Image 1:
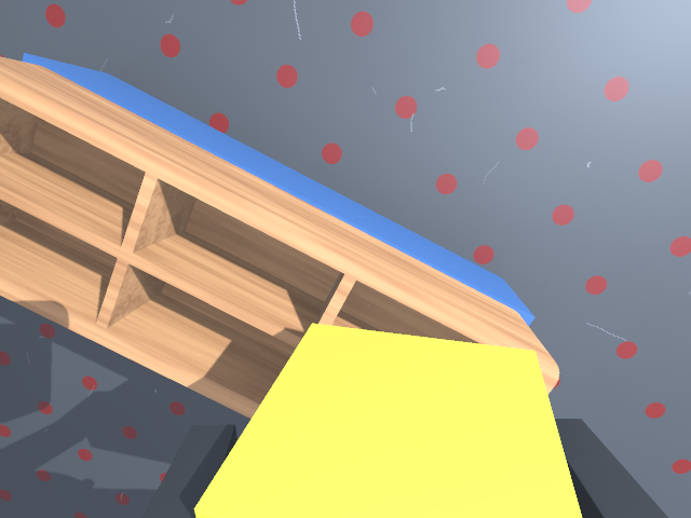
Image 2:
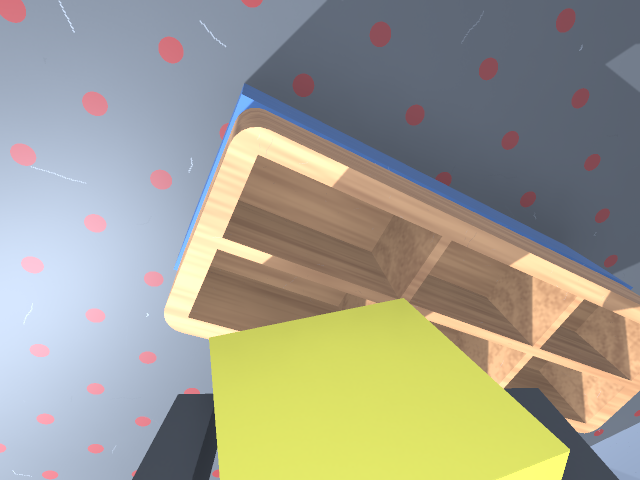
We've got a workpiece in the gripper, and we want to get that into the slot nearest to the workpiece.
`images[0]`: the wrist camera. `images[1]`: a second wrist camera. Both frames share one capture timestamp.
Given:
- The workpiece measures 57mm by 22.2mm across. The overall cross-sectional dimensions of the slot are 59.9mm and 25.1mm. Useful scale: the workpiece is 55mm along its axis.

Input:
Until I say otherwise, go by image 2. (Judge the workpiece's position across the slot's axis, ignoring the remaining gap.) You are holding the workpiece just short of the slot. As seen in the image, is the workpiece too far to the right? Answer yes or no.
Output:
Yes
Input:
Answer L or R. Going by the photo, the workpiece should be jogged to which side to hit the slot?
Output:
L
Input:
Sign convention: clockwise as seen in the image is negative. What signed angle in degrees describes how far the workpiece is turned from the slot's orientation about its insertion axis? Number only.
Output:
27
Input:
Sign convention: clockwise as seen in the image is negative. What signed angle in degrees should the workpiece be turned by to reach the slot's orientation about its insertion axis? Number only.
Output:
-27
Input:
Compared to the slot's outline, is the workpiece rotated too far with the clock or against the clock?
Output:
against
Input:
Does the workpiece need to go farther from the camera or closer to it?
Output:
Closer to the camera, by 4.3 mm.
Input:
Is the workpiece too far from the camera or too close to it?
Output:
Too far from the camera, by 4.3 mm.
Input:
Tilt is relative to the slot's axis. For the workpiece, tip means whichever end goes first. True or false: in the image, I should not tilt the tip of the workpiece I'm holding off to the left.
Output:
True
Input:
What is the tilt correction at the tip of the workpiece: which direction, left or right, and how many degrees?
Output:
Right, 10°
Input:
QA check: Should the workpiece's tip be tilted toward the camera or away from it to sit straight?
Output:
The tip should be tilted 6° toward the camera.
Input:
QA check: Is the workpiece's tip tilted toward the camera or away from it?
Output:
The tip is tilted 6° away from the camera.
